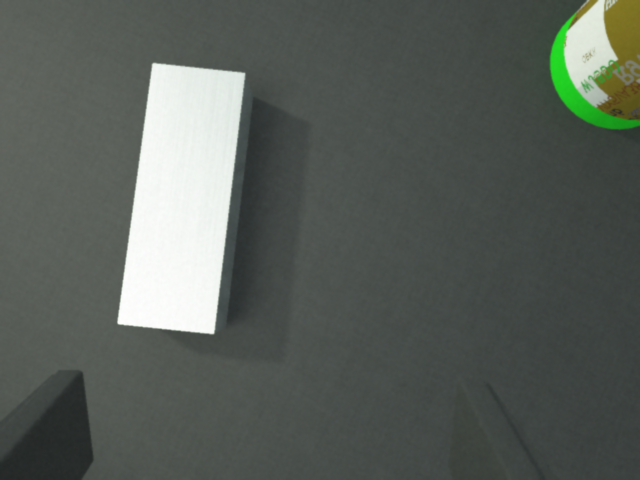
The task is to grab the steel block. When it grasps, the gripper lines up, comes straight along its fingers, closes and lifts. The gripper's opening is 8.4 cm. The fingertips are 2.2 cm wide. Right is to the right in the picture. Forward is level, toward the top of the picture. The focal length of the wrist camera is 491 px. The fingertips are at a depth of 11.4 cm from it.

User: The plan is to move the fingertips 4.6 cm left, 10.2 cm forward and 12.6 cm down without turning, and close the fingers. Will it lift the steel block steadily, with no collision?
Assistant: No

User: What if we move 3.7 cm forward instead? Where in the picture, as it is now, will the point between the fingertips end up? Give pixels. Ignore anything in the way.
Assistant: (272, 262)

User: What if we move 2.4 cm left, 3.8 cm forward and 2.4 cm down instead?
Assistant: (197, 258)

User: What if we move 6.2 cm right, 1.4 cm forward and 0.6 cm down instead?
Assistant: (527, 353)

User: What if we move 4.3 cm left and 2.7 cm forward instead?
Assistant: (91, 304)

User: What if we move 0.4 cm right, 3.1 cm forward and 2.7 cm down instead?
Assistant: (294, 283)

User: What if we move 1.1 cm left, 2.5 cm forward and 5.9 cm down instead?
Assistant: (257, 300)

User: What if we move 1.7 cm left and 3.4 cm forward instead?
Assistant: (198, 271)
